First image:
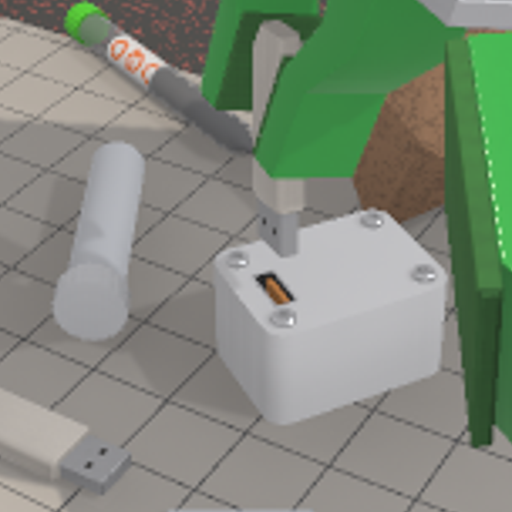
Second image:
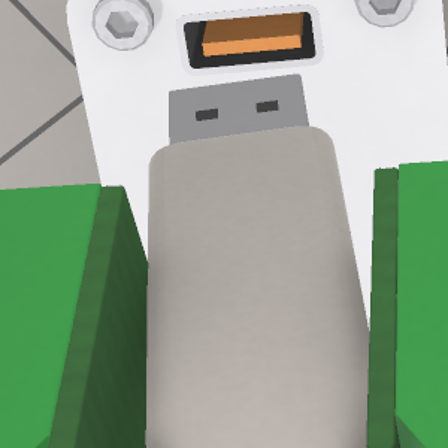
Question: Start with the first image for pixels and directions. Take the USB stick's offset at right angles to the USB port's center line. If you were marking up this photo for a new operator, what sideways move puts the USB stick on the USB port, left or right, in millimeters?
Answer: Left, 0.7 mm

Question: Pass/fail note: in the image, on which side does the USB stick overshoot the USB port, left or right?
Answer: Right

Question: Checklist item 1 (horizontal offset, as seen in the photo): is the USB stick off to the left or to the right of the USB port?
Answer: Right

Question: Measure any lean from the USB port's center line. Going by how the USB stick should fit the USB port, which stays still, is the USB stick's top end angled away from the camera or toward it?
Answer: The top end is angled 7 degrees away from the camera.

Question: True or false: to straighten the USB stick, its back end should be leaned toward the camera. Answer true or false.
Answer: true

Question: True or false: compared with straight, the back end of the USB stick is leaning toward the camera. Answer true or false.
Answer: false
